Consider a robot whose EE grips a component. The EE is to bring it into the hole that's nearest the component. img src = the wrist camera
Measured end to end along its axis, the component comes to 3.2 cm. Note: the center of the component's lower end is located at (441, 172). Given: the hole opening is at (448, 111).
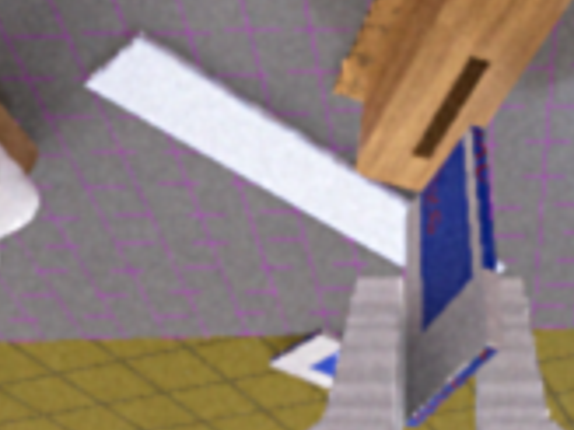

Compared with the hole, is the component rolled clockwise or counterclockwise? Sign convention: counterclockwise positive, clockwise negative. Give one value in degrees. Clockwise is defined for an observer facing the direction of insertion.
-3
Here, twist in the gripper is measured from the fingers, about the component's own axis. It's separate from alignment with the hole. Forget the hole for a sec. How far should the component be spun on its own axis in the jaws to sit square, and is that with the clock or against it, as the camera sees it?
26 degrees against the clock
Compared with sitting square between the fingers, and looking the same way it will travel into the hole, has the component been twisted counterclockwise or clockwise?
clockwise
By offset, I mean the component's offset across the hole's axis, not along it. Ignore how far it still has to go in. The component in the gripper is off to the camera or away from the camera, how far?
Away from the camera, 2.4 mm.
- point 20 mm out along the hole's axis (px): (448, 217)
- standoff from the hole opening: 10.4 mm
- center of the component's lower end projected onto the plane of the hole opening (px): (442, 121)
